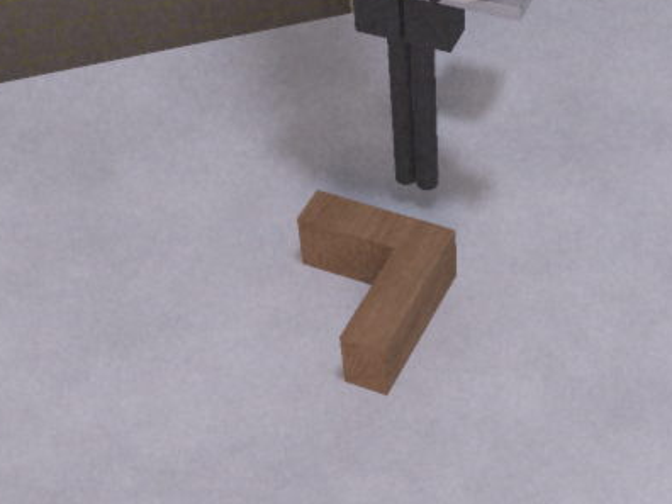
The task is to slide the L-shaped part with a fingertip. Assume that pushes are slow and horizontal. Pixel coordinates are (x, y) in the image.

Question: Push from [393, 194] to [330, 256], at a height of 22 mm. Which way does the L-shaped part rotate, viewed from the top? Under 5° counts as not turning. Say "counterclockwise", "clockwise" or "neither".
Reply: counterclockwise
